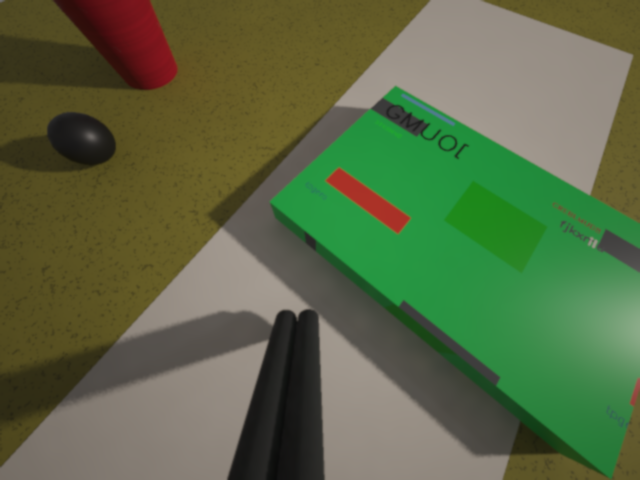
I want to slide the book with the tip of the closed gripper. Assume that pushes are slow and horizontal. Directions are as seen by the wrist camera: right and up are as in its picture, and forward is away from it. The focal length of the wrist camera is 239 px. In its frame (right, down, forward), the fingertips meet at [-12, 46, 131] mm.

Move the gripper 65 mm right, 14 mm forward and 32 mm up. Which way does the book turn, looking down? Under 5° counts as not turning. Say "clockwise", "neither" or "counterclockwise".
neither

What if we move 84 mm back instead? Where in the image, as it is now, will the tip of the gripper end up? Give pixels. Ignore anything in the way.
[254, 472]
